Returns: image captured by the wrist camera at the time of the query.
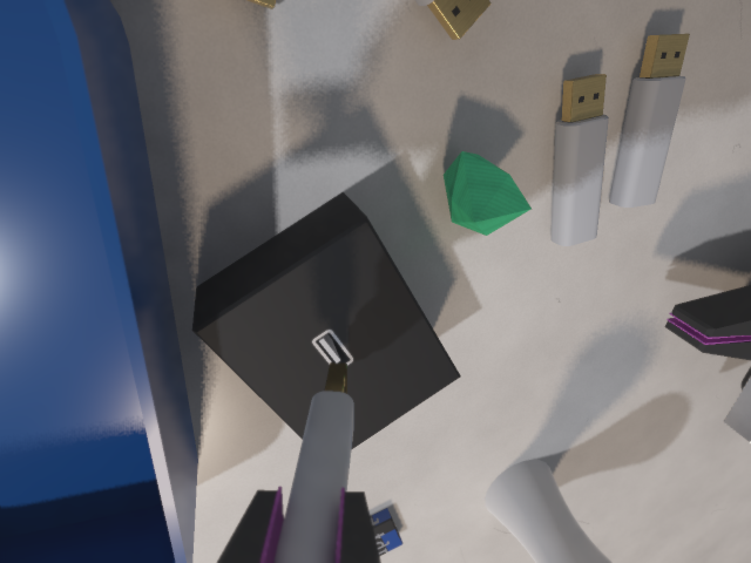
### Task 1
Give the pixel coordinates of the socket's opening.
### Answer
x=333, y=350
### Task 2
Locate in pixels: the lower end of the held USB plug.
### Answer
x=338, y=380
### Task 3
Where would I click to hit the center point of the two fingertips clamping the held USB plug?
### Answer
x=312, y=521
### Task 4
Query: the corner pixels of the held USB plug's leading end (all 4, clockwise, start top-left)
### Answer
x=330, y=361, x=347, y=362, x=347, y=398, x=330, y=397
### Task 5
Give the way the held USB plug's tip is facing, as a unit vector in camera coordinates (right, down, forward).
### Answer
[0.04, -0.48, 0.88]
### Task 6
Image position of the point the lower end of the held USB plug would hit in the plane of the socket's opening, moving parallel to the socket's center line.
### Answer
x=330, y=358
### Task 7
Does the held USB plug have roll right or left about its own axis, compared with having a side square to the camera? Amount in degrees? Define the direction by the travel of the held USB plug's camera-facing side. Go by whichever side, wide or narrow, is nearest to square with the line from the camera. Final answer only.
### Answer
left, 8°
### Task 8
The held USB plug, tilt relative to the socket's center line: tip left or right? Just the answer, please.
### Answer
right
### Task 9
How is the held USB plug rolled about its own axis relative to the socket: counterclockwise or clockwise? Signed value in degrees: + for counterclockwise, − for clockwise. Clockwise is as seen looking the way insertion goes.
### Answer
-30
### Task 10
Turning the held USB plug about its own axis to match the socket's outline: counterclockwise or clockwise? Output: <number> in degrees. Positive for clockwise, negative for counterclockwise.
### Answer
-30
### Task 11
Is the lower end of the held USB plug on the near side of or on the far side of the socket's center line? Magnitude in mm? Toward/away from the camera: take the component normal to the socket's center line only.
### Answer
far side, 2.1 mm
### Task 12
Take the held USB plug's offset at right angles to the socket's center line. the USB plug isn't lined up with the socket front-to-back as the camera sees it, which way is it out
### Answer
back, away from the camera
